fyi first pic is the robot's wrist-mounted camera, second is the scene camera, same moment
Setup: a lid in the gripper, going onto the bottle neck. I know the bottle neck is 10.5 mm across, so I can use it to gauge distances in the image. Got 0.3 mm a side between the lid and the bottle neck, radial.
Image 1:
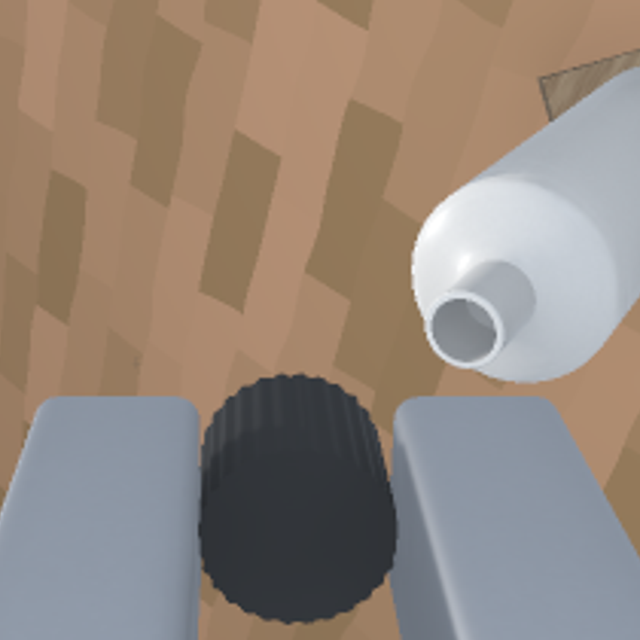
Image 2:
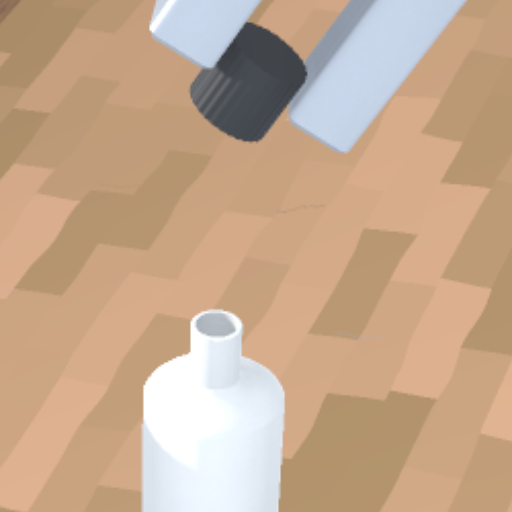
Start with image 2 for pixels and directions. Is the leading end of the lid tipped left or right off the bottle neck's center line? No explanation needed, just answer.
Left
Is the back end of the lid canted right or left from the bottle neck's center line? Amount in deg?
Right, 30°
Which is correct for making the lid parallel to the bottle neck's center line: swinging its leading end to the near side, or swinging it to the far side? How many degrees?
0°
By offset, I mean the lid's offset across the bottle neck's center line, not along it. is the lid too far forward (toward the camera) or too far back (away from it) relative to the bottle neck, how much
too far back, 5.2 mm
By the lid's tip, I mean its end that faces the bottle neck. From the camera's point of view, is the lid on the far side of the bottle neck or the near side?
The far side
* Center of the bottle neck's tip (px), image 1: [463, 330]
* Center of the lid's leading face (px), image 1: [290, 455]
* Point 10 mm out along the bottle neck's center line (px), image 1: [433, 360]
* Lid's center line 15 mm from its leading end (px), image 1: [297, 538]
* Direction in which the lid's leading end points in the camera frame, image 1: [0.00, -0.40, 0.92]
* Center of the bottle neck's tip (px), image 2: [216, 324]
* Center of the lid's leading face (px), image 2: [227, 111]
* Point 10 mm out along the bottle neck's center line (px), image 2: [217, 284]
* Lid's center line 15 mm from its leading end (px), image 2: [269, 53]
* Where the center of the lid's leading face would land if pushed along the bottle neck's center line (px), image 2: [220, 309]
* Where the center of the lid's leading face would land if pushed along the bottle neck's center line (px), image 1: [468, 292]
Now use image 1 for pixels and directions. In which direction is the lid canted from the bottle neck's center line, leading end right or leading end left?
Left
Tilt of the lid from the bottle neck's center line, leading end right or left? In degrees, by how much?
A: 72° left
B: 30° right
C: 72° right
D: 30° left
D
